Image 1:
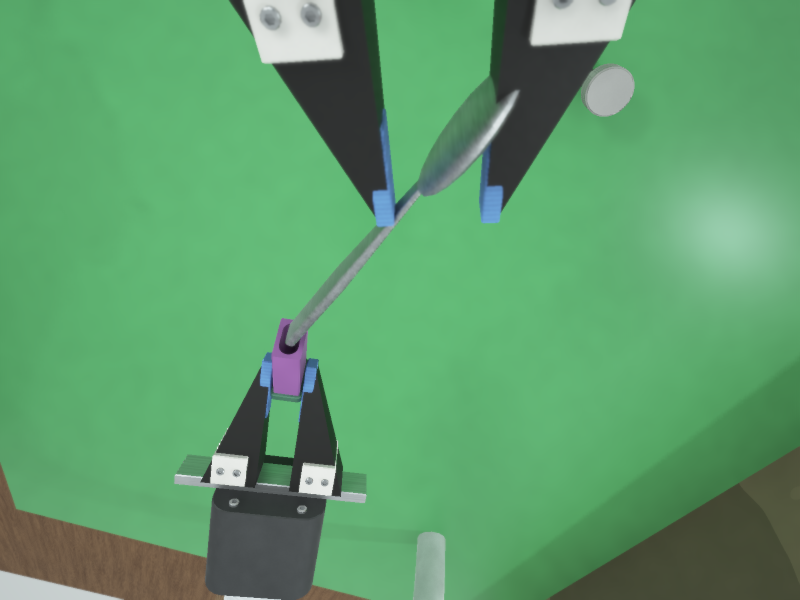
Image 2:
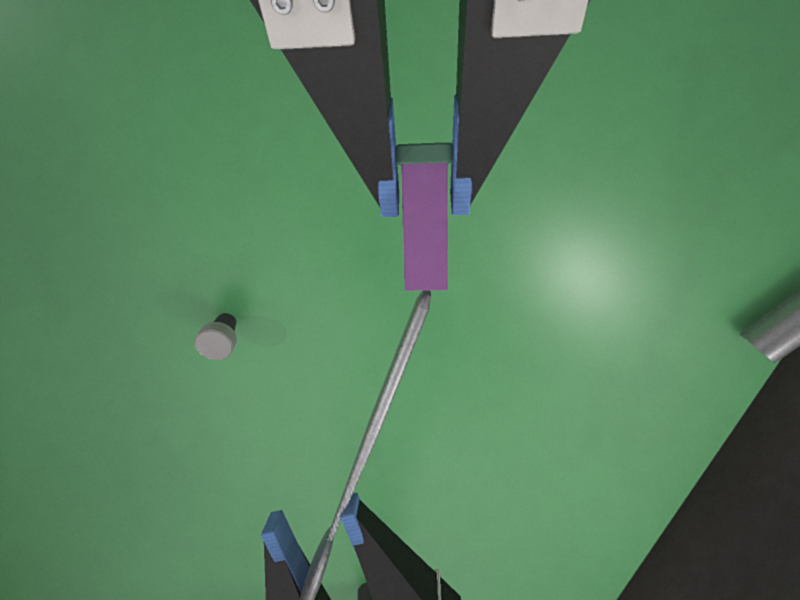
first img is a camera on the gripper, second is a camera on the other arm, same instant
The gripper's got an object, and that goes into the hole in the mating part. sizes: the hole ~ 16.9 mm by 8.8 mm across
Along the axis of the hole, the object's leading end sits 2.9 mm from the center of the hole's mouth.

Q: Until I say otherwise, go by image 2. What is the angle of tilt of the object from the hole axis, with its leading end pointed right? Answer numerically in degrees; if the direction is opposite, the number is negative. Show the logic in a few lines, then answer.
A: Leading end at [427, 292]
50 mm back along its center line: [375, 422]
If it were straight, that would be at [429, 430]
The difference has a component of 53.2 px left
At about 2.86 px/mm, that's 53.2 / 2.86 = 18.6 mm
Its rear end leans asin(18.6 / 50) = 22° that way, so its leading end points right
Answer: +22

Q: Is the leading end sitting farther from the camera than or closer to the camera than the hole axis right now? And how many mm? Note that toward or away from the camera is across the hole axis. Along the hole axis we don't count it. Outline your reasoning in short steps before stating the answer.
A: Image 2: leading end at [427, 292], hole at [426, 282]
Image 1: leading end at [289, 338], hole at [290, 338]
Let g be the gap along the axis, d the offset away from image 2's camera, and s the offset to the right in image 2
s ≈ 0.4 mm
In image 2 it looks 3.2 mm out along the axis: 0.97 g - 0.24 d = 3.2
In image 1 it looks 0.2 mm out along the axis: 0.54 g + 0.83 d + 0.16 s = 0.2
Solving: g = 2.9 mm, d = -1.7 mm
Answer: closer, 1.7 mm

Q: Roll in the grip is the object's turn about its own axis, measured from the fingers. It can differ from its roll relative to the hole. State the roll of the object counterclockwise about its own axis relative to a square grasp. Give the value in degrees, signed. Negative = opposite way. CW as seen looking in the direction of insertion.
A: -1

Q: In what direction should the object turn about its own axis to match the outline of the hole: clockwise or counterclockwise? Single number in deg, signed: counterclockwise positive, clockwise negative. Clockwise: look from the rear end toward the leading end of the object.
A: 0
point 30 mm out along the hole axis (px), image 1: [291, 298]
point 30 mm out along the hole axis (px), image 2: [427, 368]
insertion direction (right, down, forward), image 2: [-0.03, -0.96, -0.28]
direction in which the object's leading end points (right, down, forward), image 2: [0.34, -0.90, -0.27]
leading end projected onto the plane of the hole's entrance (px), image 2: [427, 283]
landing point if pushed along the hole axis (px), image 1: [289, 341]
